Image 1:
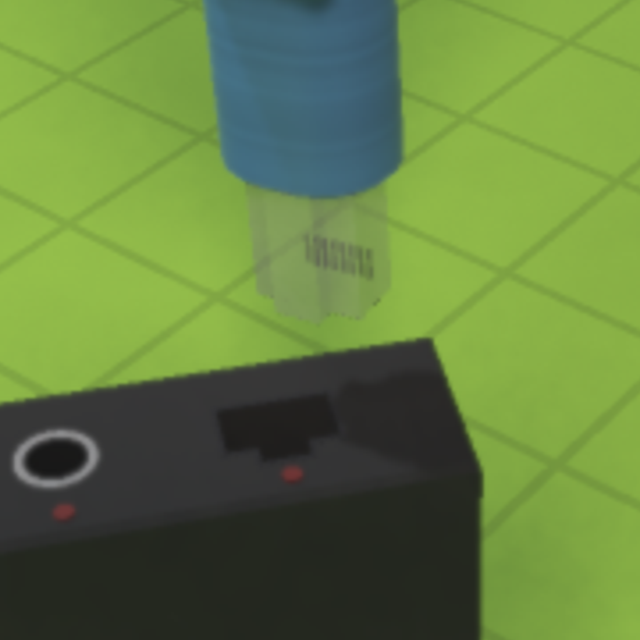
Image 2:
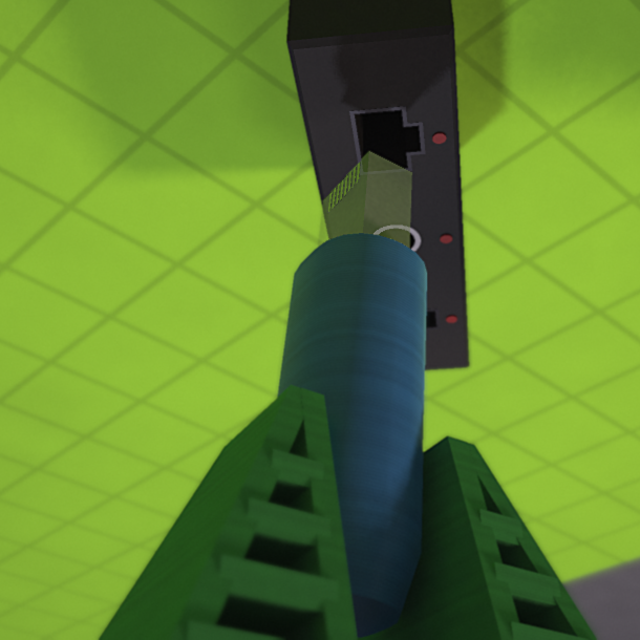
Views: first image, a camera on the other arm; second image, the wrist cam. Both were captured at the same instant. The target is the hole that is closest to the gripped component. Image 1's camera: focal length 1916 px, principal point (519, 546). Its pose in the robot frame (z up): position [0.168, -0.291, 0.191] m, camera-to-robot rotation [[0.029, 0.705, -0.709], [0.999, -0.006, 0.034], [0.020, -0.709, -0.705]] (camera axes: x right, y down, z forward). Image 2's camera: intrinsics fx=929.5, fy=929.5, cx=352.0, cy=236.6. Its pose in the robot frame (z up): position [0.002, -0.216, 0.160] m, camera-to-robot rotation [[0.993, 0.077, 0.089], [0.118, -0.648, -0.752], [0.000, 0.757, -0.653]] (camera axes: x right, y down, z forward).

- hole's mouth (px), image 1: (277, 423)
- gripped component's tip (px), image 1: (324, 292)
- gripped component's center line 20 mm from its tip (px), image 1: (309, 110)
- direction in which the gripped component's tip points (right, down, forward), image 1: [0.00, 0.75, 0.66]
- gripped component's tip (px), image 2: (366, 185)
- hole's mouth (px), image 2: (381, 141)
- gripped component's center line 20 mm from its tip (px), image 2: (356, 308)
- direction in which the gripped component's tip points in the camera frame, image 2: [0.07, -0.76, 0.64]
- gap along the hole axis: 14.5 mm
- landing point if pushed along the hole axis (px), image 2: (365, 111)
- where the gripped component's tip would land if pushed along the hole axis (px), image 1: (331, 403)

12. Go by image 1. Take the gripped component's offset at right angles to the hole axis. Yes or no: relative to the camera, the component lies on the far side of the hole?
Yes

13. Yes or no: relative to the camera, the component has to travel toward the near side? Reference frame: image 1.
Yes

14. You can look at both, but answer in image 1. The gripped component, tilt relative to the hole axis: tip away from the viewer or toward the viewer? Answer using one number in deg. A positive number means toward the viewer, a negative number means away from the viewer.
+4

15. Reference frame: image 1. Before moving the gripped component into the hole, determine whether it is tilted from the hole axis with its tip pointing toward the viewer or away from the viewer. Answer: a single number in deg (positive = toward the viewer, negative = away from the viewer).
+4

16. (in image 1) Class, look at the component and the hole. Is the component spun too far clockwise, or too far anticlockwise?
clockwise

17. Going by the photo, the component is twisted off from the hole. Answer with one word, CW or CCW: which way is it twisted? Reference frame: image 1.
CW

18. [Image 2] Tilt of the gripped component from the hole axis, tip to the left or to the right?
right

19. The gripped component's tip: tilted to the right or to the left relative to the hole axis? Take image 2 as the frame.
right
